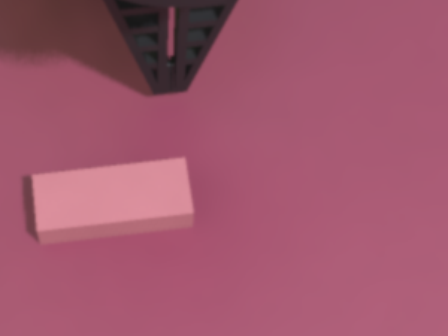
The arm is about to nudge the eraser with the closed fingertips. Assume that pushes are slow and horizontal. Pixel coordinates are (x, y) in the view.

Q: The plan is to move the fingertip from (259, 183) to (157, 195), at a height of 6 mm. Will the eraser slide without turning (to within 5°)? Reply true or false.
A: true

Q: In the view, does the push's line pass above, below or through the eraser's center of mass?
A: Through it

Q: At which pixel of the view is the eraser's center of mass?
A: (112, 201)

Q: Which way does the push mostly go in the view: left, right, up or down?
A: left
